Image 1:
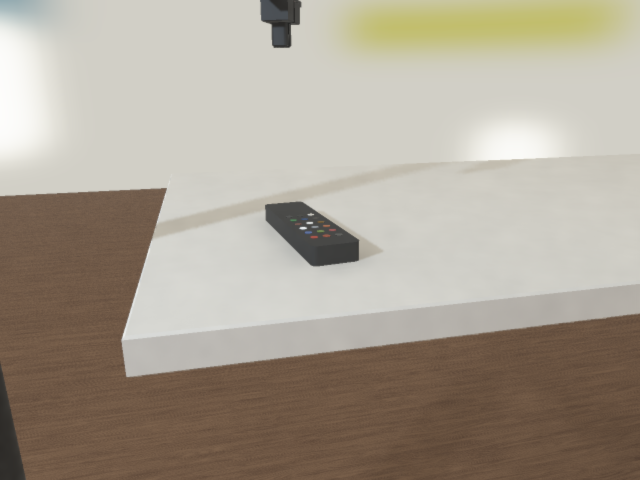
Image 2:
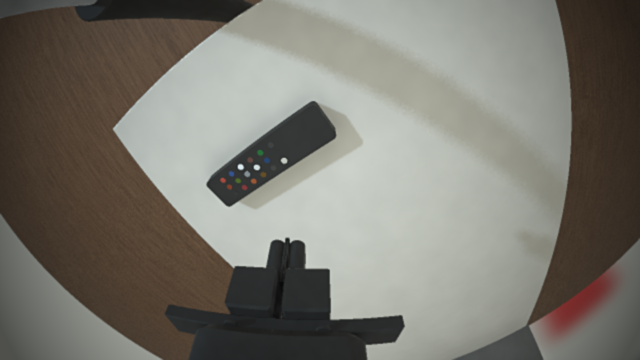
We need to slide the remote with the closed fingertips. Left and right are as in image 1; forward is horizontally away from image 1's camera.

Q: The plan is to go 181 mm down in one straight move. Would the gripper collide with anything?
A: Yes
